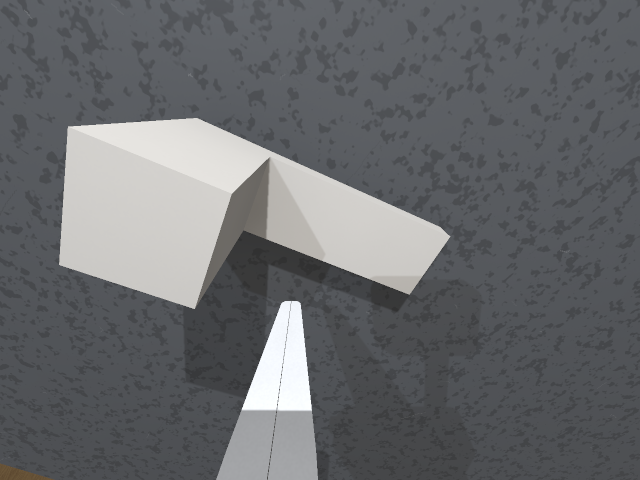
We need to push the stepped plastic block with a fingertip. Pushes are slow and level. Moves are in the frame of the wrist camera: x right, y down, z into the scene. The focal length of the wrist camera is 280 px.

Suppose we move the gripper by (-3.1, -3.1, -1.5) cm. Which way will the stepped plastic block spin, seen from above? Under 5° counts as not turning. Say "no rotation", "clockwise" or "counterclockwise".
clockwise
